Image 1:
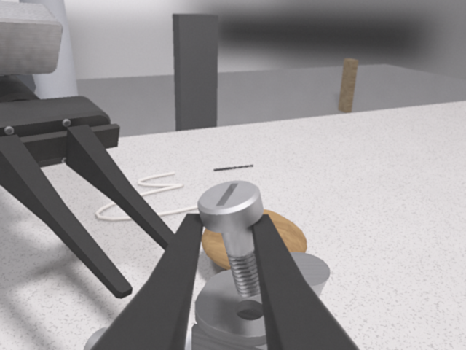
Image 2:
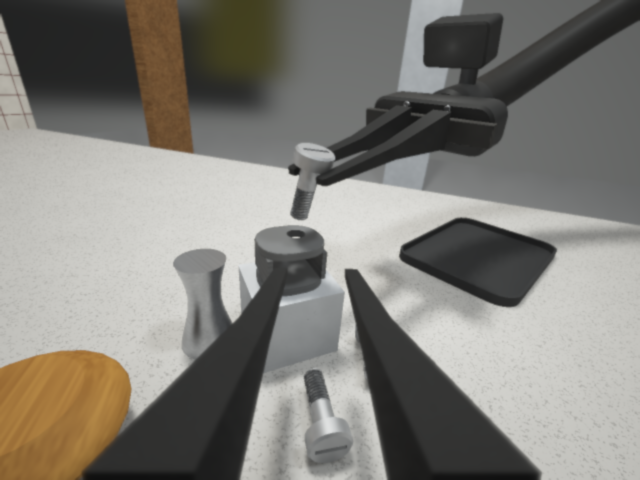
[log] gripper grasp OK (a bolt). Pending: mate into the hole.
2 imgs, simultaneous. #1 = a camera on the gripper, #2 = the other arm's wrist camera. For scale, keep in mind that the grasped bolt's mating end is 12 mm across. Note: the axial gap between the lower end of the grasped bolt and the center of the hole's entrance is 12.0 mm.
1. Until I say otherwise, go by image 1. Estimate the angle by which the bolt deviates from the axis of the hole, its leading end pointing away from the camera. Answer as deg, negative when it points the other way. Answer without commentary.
3

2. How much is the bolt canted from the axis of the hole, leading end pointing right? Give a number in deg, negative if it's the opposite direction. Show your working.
Leading end at (251, 288)
30 mm back along its center line: (235, 225)
If it were straight, that would be at (254, 222)
The difference has a component of 19.2 px left
At about 2.72 px/mm, that's 19.2 / 2.72 = 7.1 mm
Its rear end leans asin(7.1 / 30) = 14° that way, so its leading end points right
Answer: 14

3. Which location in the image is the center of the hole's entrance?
(249, 309)

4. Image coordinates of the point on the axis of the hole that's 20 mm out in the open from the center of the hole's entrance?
(251, 269)

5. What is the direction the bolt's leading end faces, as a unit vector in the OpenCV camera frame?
[0.21, 0.88, 0.42]

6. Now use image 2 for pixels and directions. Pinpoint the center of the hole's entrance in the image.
(296, 233)

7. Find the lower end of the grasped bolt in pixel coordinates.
(298, 215)

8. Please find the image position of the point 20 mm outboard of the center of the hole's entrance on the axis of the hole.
(297, 204)

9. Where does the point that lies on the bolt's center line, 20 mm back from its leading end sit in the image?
(306, 187)

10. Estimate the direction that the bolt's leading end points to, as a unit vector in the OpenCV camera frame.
[-0.26, 0.79, 0.55]

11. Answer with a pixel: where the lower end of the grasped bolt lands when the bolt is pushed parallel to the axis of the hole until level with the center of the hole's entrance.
(298, 233)

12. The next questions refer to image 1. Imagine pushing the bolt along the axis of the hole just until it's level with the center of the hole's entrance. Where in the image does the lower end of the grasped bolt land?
(250, 312)

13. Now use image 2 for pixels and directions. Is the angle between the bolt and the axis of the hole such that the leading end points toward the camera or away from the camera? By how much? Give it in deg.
9° away

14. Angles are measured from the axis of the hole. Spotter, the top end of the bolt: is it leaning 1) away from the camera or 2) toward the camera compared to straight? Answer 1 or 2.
2
